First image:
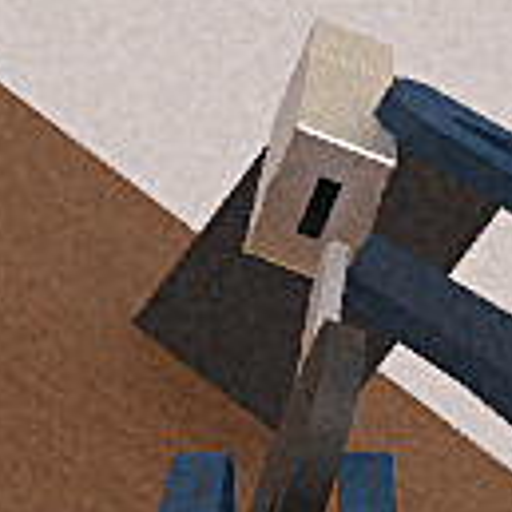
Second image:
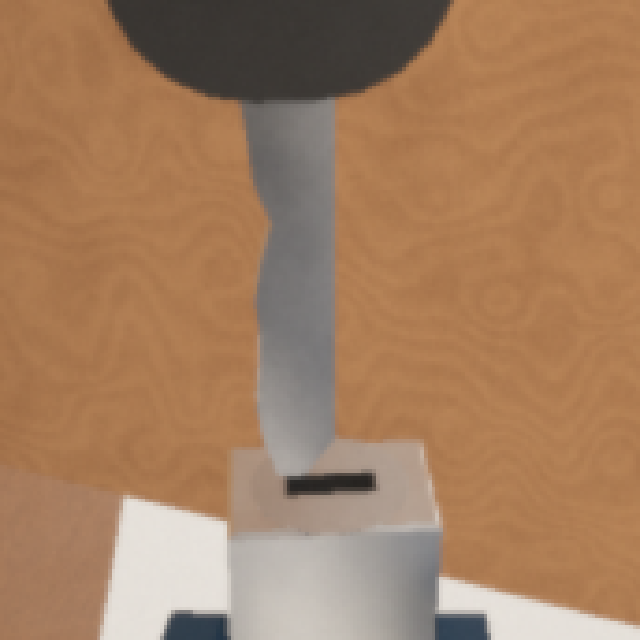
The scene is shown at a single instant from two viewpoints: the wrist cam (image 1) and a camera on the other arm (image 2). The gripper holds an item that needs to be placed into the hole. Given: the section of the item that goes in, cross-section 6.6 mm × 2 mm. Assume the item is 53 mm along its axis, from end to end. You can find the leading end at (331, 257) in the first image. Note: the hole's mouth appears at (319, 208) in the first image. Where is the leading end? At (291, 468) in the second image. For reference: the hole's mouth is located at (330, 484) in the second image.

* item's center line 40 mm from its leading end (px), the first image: (295, 469)
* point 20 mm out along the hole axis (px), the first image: (310, 289)
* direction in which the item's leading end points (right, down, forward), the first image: [0.06, -0.22, 0.97]
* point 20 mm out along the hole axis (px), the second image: (332, 257)
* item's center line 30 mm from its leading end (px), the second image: (284, 87)
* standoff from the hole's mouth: 3.7 mm
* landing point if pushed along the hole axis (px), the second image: (291, 508)
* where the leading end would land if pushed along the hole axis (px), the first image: (332, 243)
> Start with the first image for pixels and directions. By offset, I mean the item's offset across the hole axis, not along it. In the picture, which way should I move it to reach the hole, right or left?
left
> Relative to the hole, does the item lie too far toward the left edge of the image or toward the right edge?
It lies too far toward the right edge.
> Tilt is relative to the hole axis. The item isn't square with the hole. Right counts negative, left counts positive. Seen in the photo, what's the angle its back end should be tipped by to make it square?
-2.1°
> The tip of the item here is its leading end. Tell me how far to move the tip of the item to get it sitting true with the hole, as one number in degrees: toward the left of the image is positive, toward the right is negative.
2.1°
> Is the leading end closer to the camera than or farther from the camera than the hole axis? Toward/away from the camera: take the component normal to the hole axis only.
farther
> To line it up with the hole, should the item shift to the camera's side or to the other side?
the camera's side
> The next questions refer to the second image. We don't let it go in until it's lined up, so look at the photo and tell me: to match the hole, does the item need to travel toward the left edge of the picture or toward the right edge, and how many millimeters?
Toward the right edge, 3.0 mm
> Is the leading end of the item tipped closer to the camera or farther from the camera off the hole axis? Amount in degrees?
closer, 2.0°
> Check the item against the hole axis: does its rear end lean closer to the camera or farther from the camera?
farther
